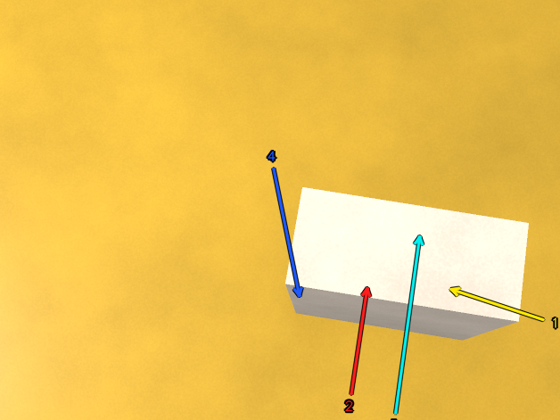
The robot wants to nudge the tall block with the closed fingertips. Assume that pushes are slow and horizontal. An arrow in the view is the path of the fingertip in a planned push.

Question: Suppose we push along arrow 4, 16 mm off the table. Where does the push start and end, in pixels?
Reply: From (273, 168) to (299, 295)

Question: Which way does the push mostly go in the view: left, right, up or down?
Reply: down

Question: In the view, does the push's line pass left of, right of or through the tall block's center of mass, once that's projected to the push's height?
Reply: Left of it

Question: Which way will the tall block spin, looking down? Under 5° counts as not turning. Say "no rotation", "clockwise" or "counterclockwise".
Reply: counterclockwise
